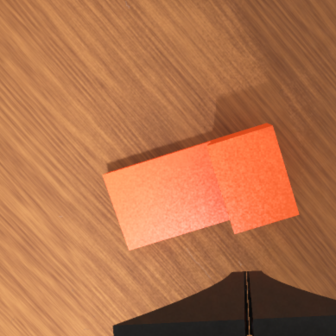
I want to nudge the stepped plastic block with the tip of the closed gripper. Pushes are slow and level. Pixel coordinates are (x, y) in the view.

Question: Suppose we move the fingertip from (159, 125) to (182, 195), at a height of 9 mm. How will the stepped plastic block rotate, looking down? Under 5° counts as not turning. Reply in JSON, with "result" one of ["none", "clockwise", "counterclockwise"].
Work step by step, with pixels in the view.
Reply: In the view, it goes mostly down.
The center of mass is at (224, 181).
The push's line passes left of the center of mass.
Pushing down, left of the center of mass, turns it counterclockwise.
Answer: {"result": "counterclockwise"}
